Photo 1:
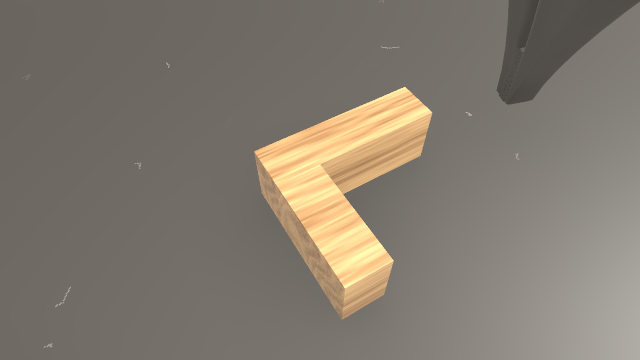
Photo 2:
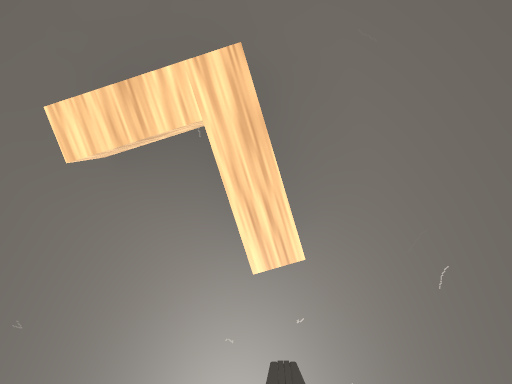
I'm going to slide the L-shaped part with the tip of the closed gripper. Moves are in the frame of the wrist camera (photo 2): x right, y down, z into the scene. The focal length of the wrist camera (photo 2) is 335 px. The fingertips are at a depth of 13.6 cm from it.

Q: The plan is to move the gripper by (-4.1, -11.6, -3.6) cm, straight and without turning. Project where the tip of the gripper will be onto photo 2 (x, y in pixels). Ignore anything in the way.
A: (156, 53)

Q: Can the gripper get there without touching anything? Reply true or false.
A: false
